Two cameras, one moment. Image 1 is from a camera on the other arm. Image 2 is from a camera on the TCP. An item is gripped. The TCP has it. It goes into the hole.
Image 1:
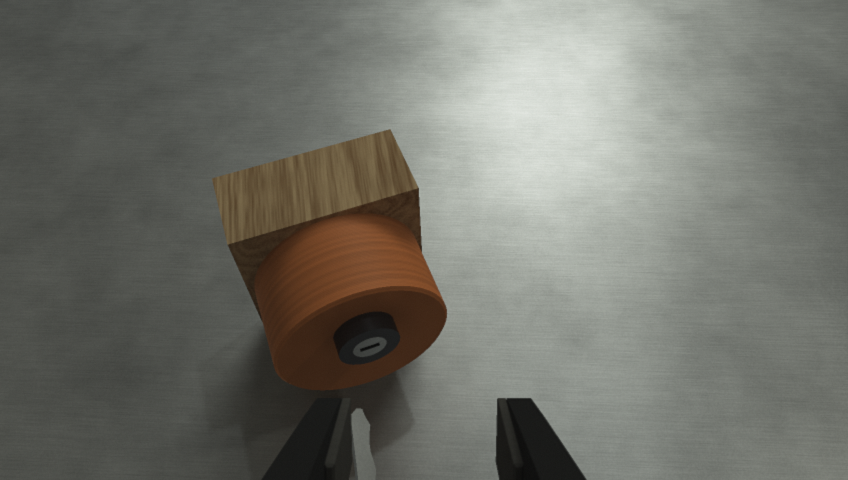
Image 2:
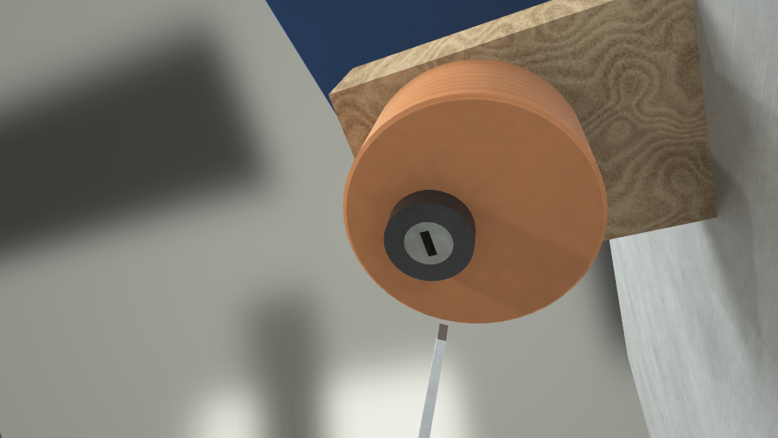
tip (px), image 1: [358, 410]
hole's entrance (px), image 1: [369, 347]
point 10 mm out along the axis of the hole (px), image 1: [377, 369]
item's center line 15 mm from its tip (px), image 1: [363, 448]
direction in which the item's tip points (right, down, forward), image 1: [-0.18, -0.71, 0.68]
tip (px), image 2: [443, 327]
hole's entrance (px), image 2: [428, 243]
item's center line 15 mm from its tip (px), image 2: [433, 380]
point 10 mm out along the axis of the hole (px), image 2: [424, 264]
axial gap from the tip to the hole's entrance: 22 mm
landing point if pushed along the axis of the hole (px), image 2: [449, 276]
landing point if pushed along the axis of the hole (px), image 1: [341, 359]
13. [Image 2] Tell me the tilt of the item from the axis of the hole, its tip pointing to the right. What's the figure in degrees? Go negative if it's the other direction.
2
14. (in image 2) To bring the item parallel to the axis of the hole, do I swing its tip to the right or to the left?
left
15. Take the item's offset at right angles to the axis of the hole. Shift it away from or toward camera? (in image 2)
Toward
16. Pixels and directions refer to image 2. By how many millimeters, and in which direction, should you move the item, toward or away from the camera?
9 mm toward the camera
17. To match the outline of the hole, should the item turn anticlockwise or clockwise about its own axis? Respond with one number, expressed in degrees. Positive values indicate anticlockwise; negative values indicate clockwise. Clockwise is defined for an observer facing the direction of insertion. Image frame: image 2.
27
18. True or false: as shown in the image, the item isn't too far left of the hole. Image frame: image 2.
True
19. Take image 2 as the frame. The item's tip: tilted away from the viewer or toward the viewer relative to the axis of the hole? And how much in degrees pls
toward, 11 degrees
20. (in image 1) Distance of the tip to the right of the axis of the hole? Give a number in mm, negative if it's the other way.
-12
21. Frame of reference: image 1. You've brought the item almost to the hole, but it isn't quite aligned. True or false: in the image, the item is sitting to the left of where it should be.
True
